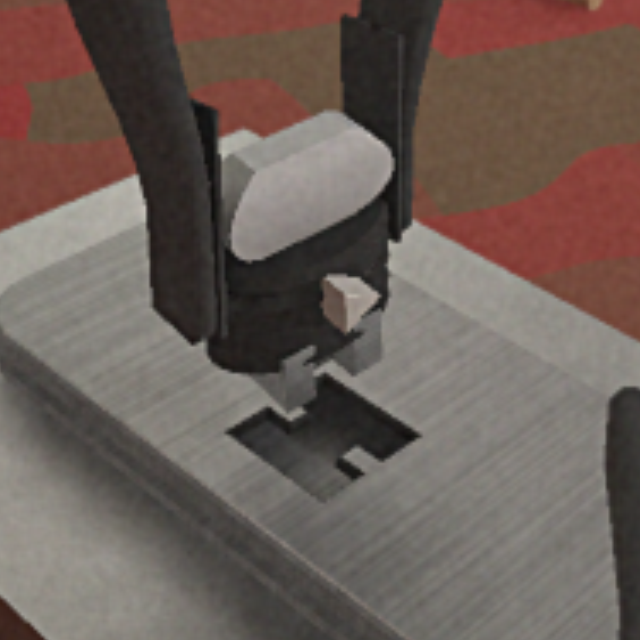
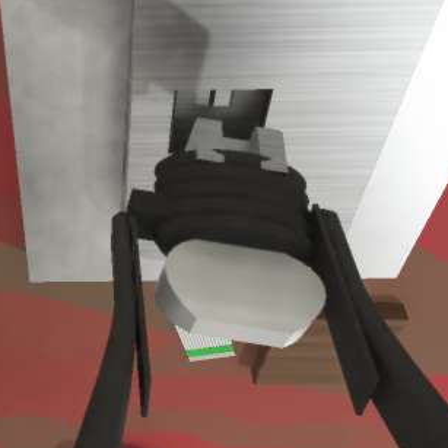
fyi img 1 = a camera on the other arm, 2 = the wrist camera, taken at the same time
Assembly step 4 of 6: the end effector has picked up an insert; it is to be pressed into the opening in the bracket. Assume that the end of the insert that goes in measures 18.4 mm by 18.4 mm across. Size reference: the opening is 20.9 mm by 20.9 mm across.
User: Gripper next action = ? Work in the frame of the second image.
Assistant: Tilt the insert's rear end 7° to the right, pivoting on its tip. Turn it 8° anticlockwise, as seen from its rear end. Shift the insert 5.2 mm away from the viewer. Then slide it straight in.
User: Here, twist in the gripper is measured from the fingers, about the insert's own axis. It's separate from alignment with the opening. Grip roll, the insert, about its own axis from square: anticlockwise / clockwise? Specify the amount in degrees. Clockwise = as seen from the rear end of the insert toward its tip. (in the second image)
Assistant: 8° clockwise
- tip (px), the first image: (300, 357)
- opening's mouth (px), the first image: (323, 433)
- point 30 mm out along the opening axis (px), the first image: (330, 275)
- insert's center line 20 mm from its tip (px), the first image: (297, 257)
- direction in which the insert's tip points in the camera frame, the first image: [-0.01, 0.87, 0.50]
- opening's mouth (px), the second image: (218, 122)
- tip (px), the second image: (227, 148)
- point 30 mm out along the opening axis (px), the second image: (241, 232)
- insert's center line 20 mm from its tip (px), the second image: (233, 228)
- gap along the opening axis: 12.2 mm
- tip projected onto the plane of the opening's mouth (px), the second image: (218, 107)
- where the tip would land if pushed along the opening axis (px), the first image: (298, 419)
